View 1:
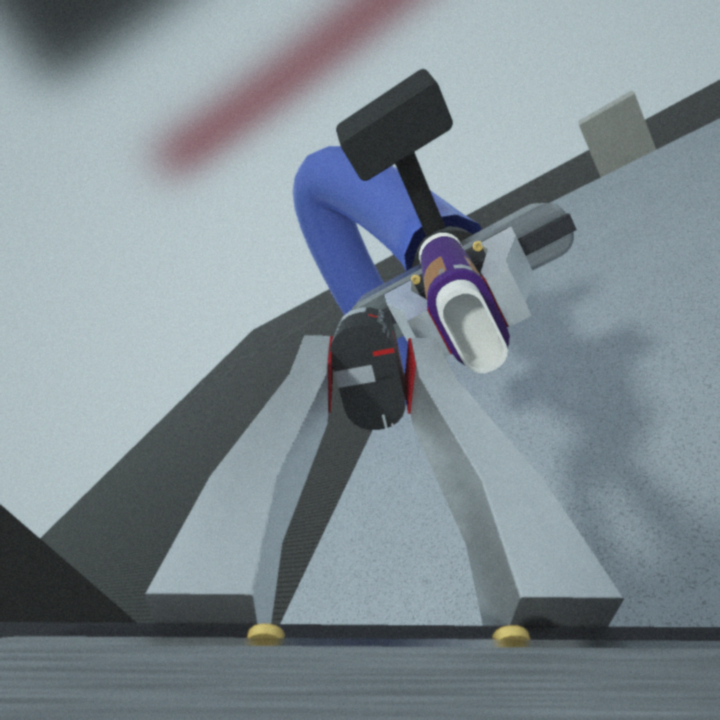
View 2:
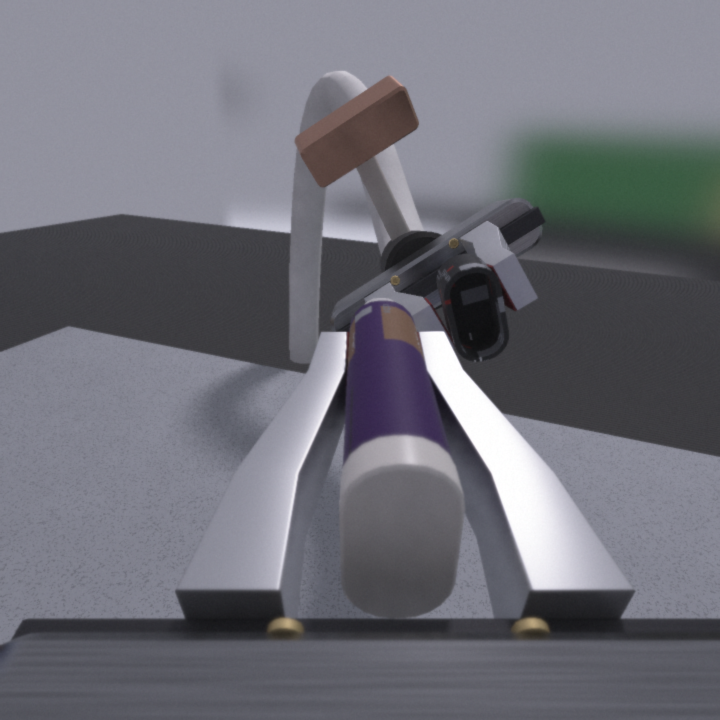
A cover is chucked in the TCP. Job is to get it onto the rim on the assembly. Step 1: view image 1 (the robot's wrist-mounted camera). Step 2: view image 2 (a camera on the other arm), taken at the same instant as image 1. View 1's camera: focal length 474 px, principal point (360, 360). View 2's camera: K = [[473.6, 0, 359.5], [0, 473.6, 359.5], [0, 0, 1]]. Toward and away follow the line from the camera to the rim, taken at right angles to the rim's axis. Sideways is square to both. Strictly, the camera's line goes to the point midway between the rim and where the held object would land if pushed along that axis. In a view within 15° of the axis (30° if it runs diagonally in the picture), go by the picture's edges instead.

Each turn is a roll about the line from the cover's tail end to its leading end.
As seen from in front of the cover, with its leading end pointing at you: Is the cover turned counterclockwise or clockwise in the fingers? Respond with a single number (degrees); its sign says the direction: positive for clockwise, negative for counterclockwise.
15.1
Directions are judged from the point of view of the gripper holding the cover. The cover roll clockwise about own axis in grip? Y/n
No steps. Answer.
No
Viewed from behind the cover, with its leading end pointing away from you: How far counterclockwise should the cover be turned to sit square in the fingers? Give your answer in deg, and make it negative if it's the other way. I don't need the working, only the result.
-15.1
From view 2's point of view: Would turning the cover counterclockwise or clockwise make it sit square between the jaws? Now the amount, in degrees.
15.1° counterclockwise
